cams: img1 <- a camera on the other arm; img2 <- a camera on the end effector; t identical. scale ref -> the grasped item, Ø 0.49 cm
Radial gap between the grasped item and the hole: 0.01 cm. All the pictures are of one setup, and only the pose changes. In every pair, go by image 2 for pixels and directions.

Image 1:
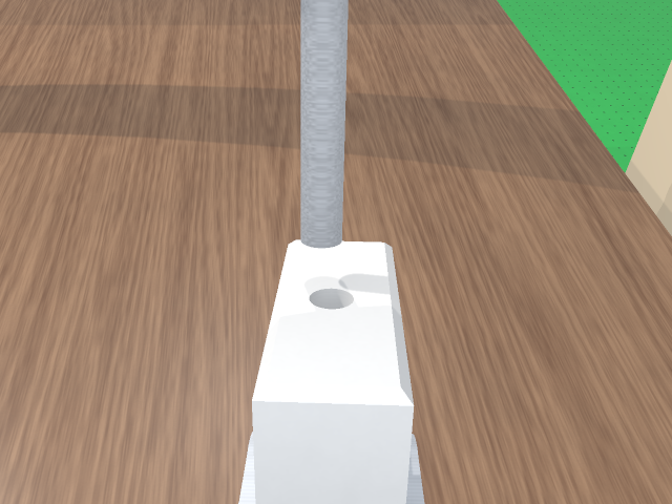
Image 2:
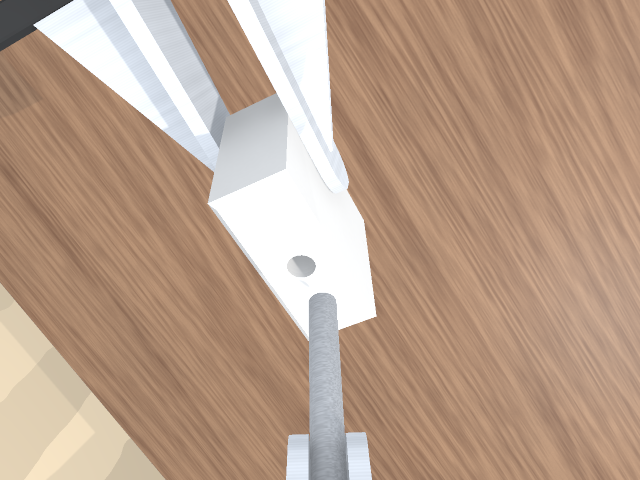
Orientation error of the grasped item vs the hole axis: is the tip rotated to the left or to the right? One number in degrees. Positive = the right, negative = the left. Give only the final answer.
0

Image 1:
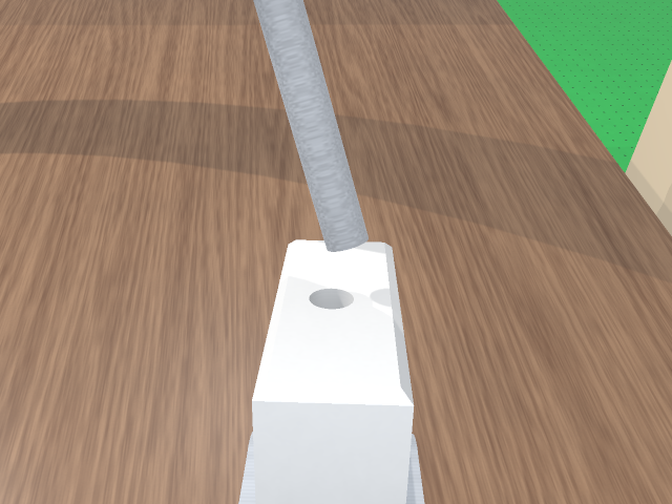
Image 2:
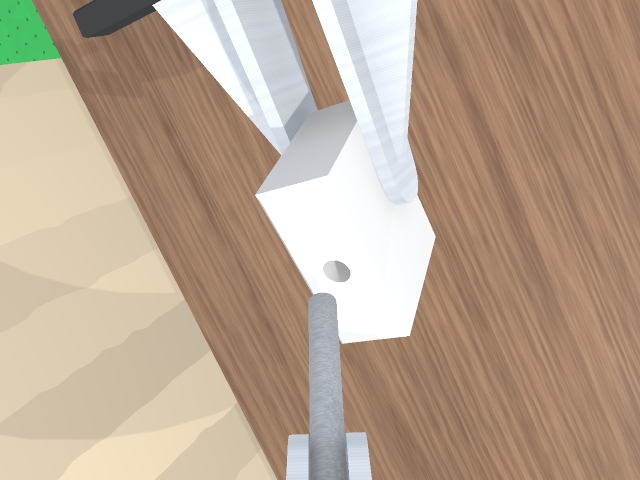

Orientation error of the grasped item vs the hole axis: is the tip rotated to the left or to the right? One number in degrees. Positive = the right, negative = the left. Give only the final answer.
-17
